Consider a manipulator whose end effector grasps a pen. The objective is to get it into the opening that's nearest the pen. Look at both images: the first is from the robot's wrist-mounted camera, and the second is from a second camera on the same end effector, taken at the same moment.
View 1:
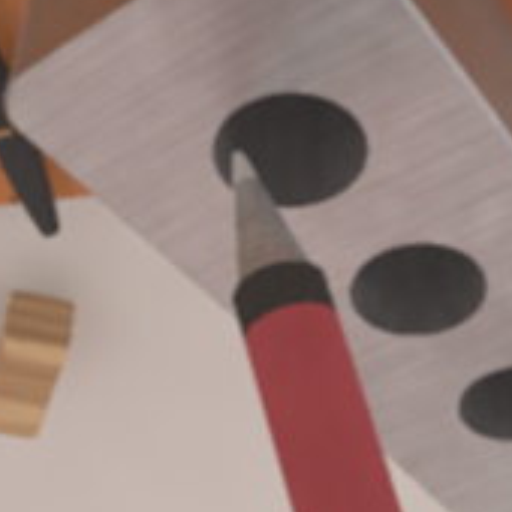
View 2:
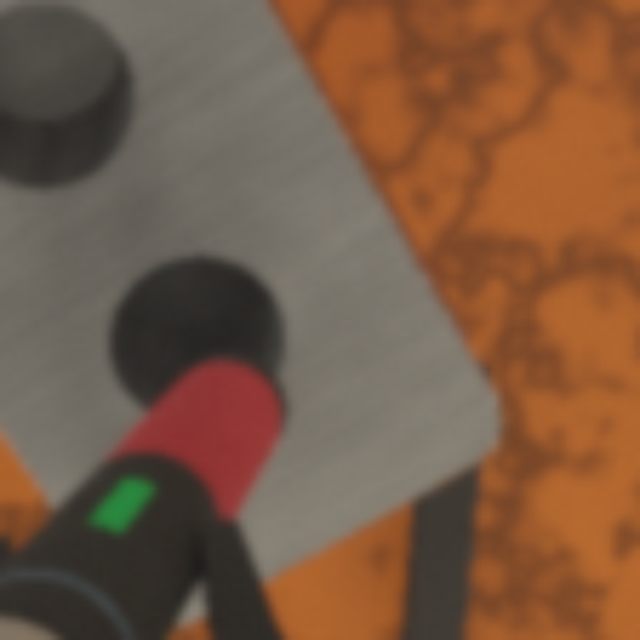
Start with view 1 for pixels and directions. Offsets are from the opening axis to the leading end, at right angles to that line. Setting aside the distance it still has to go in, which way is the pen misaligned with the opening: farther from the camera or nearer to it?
Nearer
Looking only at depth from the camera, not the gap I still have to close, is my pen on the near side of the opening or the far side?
It's on the near side.
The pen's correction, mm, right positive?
5.2 mm
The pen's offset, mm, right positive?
-5.2 mm
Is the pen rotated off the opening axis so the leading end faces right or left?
Left
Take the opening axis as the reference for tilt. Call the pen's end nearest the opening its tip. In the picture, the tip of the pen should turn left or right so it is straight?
right
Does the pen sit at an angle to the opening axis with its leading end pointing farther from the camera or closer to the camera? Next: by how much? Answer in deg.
9° closer
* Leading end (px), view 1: [237, 154]
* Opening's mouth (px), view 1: [290, 152]
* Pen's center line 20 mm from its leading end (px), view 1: [286, 313]
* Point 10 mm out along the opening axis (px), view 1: [291, 218]
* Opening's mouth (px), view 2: [197, 342]
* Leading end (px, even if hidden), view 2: [257, 373]
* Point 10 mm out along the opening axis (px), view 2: [206, 379]
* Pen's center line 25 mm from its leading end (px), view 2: [217, 427]
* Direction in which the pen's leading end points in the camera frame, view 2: [0.23, -0.21, 0.95]
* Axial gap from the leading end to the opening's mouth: 2.5 mm
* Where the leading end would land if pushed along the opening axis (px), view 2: [254, 364]
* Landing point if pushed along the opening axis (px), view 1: [238, 139]
